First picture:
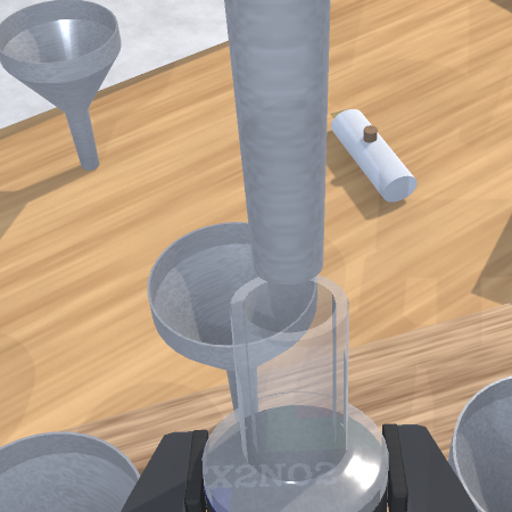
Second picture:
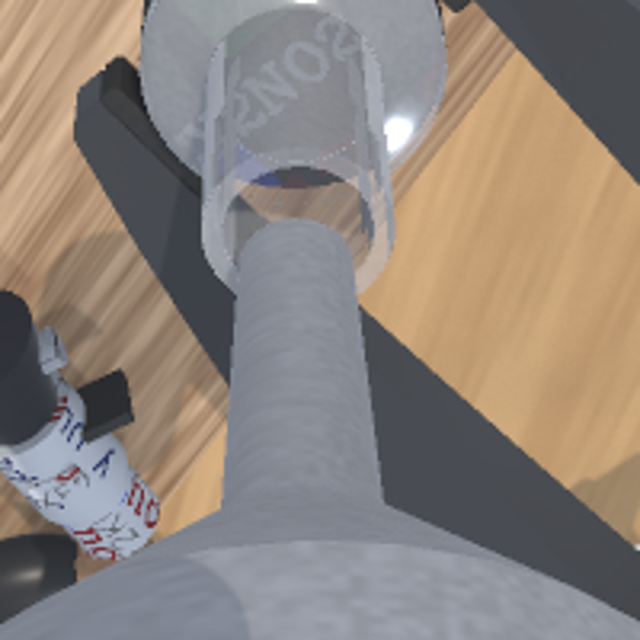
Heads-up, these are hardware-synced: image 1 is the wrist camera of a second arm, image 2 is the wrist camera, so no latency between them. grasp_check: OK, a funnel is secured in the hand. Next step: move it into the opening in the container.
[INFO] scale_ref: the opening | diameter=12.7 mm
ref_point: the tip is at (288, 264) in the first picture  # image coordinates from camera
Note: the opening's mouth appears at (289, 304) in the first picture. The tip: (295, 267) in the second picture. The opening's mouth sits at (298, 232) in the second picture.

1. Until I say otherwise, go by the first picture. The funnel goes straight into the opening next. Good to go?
Yes. It's lined up and straight, so push it straight in.

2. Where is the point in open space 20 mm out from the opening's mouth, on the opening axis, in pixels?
(284, 172)

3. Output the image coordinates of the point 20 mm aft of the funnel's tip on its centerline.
(282, 124)

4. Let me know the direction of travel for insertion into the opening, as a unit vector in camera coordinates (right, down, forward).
[0.02, 0.83, 0.55]

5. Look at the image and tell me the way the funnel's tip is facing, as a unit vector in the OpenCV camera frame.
[0.02, 0.83, 0.55]

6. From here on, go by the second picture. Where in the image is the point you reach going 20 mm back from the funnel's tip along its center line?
(299, 411)

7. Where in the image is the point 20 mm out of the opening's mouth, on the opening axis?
(302, 368)

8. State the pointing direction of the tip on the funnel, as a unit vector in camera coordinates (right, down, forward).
[-0.05, -0.55, 0.84]

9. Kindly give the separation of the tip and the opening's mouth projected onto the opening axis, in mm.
6.1

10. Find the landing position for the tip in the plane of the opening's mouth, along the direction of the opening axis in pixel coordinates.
(294, 228)

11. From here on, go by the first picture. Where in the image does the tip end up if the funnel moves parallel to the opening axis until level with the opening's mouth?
(289, 302)
